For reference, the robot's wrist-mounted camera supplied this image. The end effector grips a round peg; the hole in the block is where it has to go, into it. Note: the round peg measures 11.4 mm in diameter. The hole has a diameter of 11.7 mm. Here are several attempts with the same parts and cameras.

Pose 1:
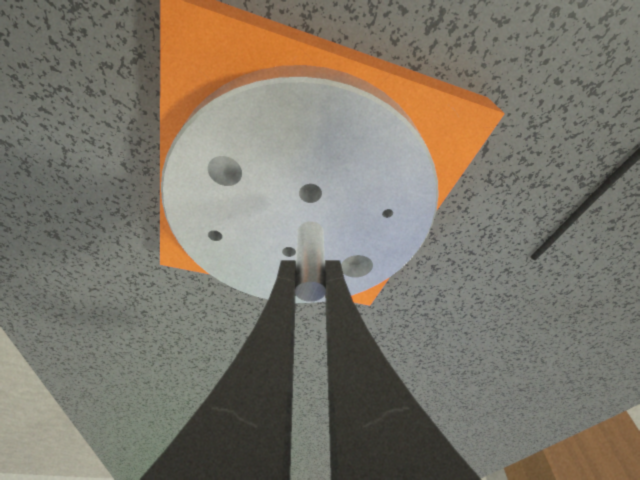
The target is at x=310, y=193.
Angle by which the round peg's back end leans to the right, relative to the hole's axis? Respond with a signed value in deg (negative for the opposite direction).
0.0
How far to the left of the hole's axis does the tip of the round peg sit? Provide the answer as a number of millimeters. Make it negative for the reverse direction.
0.0

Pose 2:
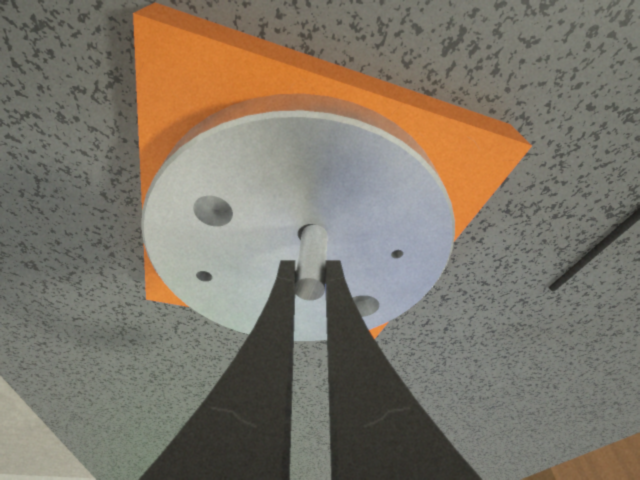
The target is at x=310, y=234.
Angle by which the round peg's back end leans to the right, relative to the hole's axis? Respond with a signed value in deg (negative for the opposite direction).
-3.9
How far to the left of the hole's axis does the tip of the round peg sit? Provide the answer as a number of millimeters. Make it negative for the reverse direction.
-1.8

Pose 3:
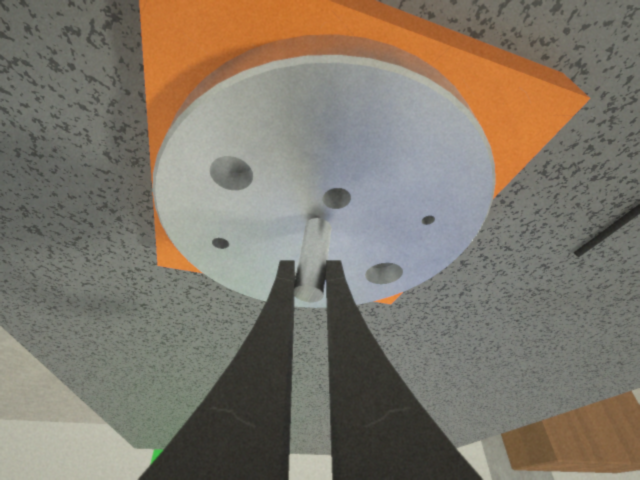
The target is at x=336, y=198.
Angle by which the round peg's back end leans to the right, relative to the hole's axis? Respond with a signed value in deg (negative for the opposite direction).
-7.3
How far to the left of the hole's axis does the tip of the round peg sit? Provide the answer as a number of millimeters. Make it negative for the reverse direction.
8.3

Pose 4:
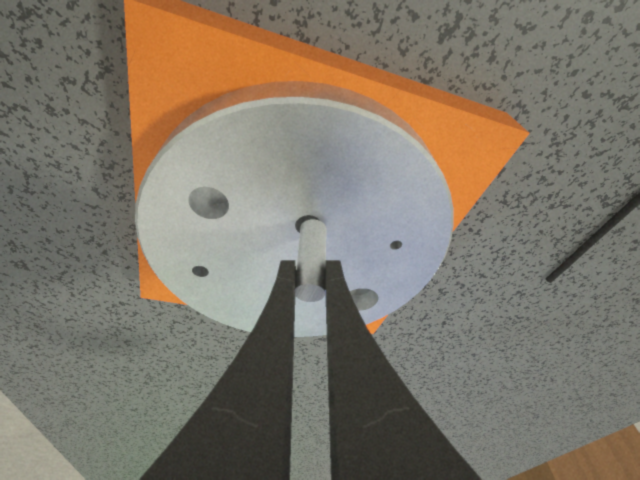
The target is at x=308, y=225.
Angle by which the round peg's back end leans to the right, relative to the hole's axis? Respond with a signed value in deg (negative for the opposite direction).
-4.0
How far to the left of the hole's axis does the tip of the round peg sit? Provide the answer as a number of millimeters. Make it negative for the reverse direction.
-2.1

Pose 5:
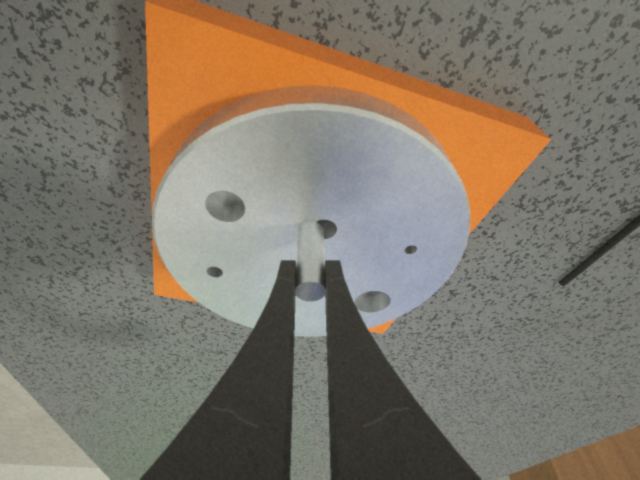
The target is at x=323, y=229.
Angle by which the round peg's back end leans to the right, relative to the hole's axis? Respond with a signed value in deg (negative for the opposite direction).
0.0
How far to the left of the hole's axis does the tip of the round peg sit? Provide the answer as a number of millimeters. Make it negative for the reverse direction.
5.8

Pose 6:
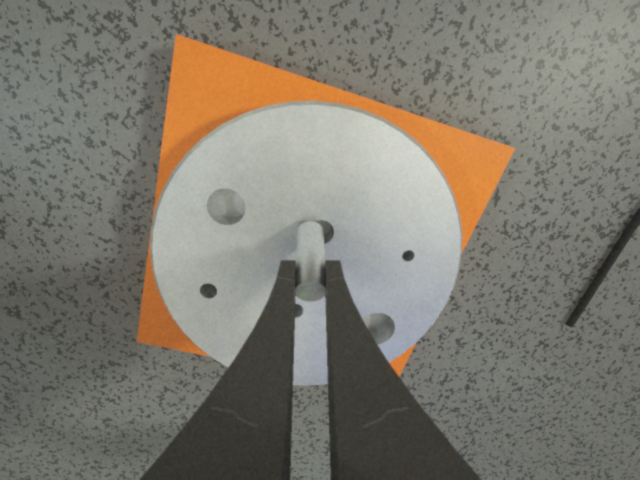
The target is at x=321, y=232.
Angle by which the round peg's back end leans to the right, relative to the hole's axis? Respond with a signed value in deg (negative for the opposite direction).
-5.4
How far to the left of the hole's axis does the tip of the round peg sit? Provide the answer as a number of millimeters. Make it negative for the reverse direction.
4.6

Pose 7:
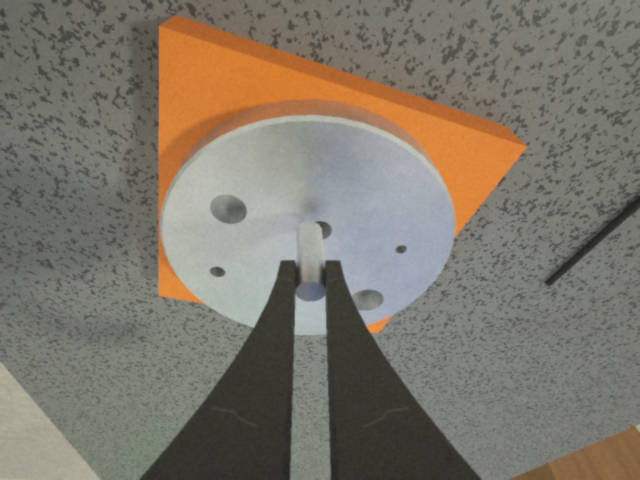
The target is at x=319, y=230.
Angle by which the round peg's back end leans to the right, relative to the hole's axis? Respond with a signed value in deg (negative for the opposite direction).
0.9
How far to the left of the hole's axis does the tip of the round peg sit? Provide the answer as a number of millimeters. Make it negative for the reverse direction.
4.8
